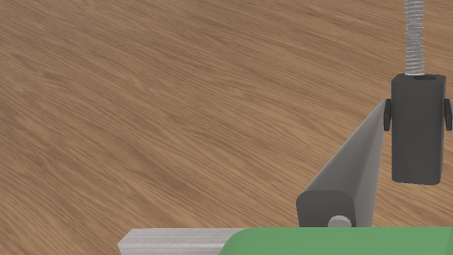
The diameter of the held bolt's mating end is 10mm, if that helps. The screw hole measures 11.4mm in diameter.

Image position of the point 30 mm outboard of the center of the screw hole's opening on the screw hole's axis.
(426, 11)
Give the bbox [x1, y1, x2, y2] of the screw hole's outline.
[412, 75, 437, 80]
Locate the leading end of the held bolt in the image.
(414, 74)
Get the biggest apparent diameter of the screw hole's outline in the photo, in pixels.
24
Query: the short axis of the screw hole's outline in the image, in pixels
5
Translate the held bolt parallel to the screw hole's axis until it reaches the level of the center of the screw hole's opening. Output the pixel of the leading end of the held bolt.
(414, 75)
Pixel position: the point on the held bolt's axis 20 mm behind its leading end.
(414, 31)
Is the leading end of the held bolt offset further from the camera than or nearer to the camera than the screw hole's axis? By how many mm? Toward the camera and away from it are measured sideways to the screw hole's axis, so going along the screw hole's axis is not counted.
Unclear from this view: somewhere between 0 mm and 10 mm further. I'd look again from closer, or from another side.
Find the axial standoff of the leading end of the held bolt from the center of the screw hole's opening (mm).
1
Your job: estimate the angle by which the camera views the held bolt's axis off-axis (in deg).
84
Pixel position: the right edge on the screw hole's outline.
(437, 78)
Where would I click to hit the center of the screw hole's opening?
(425, 77)
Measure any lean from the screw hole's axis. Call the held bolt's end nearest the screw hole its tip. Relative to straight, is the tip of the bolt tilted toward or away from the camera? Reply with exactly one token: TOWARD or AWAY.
TOWARD
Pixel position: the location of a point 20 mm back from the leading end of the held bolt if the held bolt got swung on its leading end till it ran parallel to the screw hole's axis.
(415, 31)
